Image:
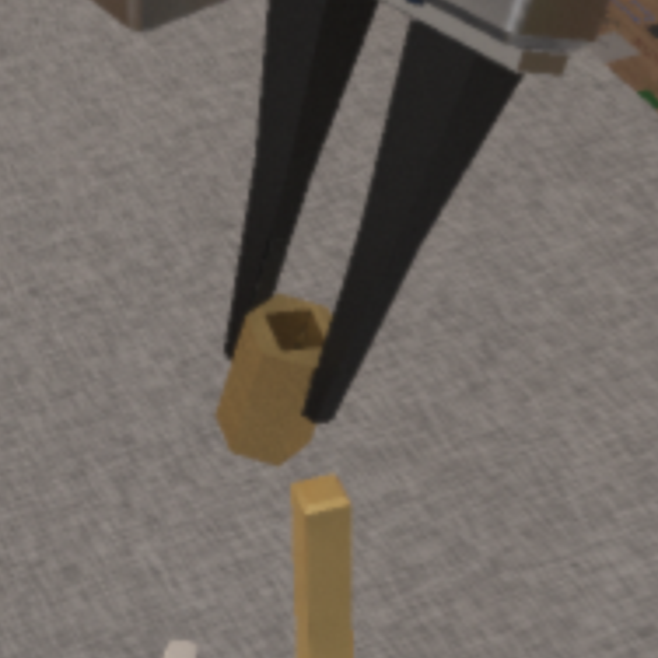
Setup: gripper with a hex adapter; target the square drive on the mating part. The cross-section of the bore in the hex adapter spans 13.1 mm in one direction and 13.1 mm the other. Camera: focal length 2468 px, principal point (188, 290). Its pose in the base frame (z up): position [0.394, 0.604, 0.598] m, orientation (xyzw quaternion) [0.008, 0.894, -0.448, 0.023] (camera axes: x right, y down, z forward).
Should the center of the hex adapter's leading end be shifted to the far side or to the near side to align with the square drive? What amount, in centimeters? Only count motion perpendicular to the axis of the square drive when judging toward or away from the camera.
Near side, 1.72 cm
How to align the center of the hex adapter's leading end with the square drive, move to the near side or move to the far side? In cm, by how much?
Near side, 1.72 cm
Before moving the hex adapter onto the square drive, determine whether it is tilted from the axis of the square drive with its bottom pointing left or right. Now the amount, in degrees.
Left, 14.3 degrees
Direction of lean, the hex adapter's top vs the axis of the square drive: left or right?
Right
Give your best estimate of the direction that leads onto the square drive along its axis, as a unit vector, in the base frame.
[0.00, 0.00, -1.00]
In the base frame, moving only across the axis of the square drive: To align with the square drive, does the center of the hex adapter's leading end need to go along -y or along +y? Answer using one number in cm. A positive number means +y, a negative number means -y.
1.73
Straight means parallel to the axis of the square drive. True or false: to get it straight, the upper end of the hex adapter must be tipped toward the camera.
False
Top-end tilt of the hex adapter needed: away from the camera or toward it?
The top end needs tilting 8.8° away from the camera.
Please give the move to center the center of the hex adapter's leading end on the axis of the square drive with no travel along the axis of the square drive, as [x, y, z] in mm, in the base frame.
[-14.6, 17.3, 0.0]
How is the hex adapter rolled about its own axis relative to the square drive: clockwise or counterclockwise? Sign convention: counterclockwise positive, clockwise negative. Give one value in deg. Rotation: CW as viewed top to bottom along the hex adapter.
2.3
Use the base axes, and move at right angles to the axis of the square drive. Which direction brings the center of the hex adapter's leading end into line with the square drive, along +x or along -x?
-x
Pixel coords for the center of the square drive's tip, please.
(320, 489)
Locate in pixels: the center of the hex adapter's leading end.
(262, 429)
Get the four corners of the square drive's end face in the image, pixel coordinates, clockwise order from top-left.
(294, 481), (333, 472), (346, 497), (307, 506)
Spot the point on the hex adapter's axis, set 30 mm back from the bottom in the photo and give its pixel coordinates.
(288, 353)
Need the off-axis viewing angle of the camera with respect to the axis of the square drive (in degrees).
48.6 degrees
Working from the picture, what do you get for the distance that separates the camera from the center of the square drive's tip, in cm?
64.2 cm
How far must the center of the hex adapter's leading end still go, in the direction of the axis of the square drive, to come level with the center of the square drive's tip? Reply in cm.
0.62 cm
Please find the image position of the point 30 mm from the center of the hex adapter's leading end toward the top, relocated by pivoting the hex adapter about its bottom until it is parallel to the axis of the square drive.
(258, 340)
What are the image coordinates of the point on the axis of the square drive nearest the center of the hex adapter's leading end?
(320, 471)
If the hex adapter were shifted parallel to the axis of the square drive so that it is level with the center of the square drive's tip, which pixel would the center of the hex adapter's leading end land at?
(263, 447)
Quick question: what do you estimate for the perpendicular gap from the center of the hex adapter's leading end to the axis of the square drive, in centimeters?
2.27 cm
